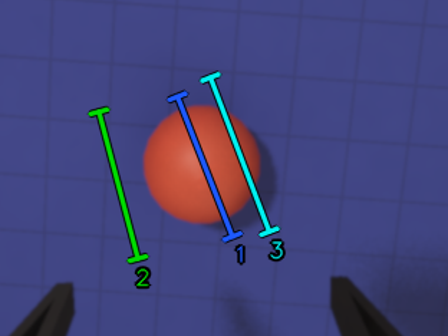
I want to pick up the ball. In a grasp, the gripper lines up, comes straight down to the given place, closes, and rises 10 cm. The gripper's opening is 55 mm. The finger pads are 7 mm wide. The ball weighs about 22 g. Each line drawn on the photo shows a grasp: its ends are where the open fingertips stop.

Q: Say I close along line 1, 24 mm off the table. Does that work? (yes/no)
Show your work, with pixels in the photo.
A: Open fingertips: (177, 96) and (232, 236)
Way in: clear.
The fingers overlap it by 18 mm from their tips.
Width at the pads: 39 mm
Once gripped, the pads press on it about 10° from head-on.
Weight: about 22 g
Center of mass: (201, 163), 1 mm horizontally from the middle of where it's gripped
The pads can hold that.
Answer: yes
